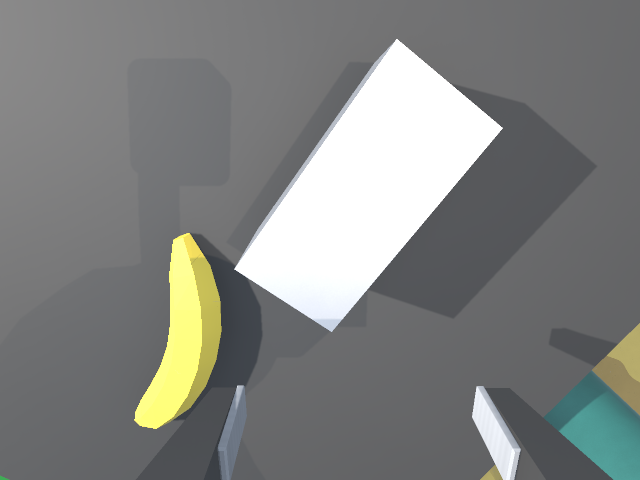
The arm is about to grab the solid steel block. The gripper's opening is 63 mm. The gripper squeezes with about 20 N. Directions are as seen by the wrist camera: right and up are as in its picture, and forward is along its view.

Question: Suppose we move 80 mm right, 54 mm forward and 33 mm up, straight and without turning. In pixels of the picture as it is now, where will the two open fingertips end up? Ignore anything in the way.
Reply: [460, 266] and [611, 266]

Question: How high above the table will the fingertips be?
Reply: 73 mm

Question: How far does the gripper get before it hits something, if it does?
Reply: All the way

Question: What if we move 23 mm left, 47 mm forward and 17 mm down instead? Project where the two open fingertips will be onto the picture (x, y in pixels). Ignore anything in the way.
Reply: [212, 392] and [369, 392]

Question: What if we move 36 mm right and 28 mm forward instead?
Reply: [362, 366] and [542, 367]

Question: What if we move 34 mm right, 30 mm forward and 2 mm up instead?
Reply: [358, 360] and [535, 360]

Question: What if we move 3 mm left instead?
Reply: [236, 400] and [463, 401]

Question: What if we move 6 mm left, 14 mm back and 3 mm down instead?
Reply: [209, 434] and [470, 435]
